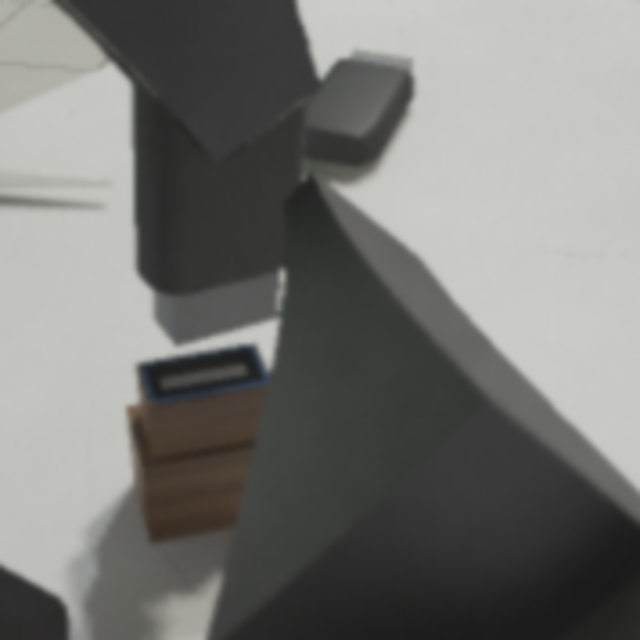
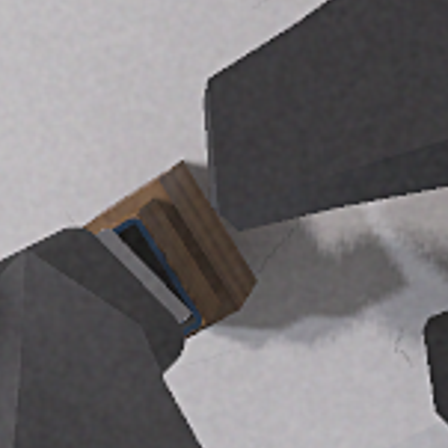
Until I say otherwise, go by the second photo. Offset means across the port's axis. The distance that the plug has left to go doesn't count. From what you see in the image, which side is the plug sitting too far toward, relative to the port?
The right
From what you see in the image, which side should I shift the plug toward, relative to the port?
The left
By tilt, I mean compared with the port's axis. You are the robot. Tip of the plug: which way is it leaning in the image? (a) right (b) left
a
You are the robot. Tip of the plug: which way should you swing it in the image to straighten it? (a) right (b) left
b
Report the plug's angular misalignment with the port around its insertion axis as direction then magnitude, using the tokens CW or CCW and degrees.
CCW 14
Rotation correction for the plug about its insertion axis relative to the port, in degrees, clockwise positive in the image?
+14
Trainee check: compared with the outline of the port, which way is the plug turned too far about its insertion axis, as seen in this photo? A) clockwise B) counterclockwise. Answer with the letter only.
B
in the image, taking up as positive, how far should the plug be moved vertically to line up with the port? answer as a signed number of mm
-3 mm
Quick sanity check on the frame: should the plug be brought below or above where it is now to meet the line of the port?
Below
